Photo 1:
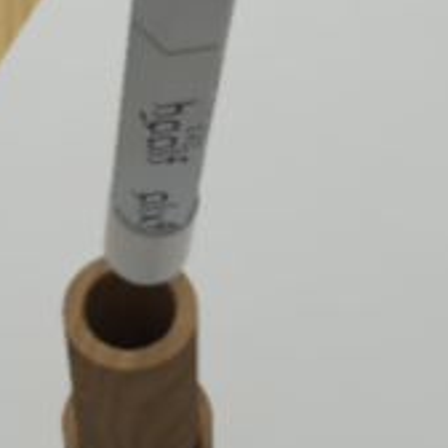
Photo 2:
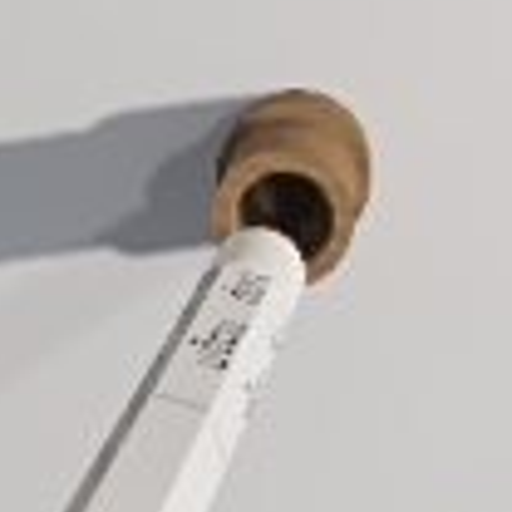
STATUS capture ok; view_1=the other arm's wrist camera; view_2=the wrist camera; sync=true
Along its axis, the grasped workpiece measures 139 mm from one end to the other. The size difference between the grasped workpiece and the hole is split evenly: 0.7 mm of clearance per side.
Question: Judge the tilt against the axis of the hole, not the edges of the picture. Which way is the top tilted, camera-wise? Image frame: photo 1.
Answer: Toward the camera.
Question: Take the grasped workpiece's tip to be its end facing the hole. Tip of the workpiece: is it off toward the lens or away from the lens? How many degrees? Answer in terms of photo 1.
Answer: Away from the lens, 6°
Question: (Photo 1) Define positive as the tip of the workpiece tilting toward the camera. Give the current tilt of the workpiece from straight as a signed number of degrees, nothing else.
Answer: -6
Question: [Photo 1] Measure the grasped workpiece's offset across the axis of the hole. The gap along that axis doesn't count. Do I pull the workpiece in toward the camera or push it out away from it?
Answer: Push it out away from the camera, 2.0 mm.
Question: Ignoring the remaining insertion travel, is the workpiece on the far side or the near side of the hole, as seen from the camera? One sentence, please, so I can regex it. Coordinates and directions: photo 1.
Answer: It is on the near side.
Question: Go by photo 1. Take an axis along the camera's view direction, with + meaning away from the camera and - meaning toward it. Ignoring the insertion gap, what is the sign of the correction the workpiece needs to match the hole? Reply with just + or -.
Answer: +
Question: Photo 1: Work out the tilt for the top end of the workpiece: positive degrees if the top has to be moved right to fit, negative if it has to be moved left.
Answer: -5°
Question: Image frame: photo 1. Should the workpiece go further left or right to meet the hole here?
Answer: left
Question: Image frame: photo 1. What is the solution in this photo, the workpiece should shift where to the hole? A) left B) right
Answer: A
